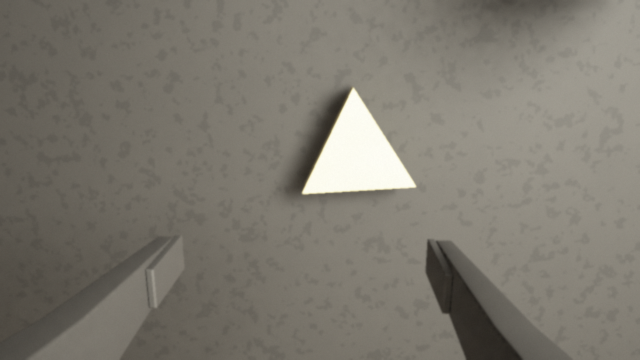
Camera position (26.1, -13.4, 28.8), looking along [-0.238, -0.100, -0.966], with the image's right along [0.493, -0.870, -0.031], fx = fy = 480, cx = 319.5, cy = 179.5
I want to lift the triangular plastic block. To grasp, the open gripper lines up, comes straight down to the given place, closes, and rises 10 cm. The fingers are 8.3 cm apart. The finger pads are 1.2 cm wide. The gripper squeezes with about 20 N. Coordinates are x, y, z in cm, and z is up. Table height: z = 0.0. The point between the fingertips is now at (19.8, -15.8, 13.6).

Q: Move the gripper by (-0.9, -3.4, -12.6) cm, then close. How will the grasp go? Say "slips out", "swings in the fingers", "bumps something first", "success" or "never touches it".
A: never touches it

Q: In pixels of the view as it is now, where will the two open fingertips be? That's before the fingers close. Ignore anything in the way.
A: (290, 207) and (427, 209)
